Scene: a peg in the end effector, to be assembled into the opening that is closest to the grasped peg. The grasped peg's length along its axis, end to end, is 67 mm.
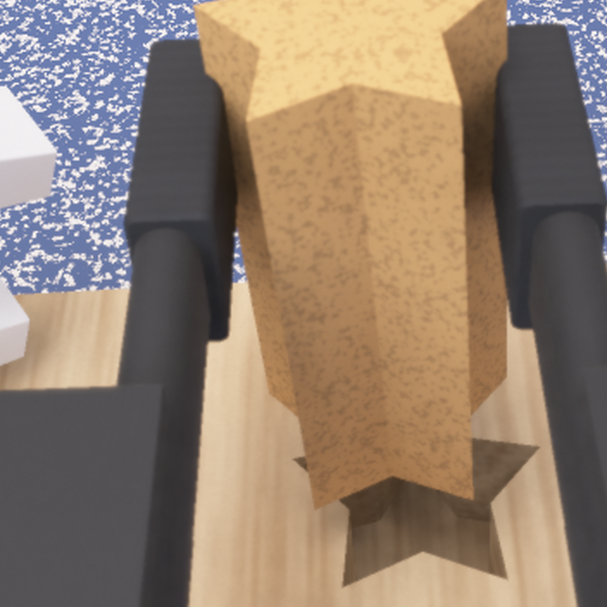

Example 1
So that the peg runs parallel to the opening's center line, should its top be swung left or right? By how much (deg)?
1° right
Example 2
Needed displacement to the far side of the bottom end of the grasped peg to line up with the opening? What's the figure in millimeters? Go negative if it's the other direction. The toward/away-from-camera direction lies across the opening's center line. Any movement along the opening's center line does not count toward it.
-3
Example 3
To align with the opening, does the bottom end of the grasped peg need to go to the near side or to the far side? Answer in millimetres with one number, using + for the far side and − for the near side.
-3
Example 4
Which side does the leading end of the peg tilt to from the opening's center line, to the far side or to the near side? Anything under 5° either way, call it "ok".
ok
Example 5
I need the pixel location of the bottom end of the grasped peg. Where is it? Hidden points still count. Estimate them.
(389, 416)
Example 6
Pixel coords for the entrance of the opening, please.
(418, 487)
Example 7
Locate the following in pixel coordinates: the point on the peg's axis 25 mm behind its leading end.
(377, 294)
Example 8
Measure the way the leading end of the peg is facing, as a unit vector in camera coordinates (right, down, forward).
[0.09, 0.72, 0.69]
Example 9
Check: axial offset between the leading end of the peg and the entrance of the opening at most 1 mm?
no
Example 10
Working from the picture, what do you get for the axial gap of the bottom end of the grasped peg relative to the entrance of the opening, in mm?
12
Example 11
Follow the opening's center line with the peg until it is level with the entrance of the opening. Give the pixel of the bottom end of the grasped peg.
(392, 469)
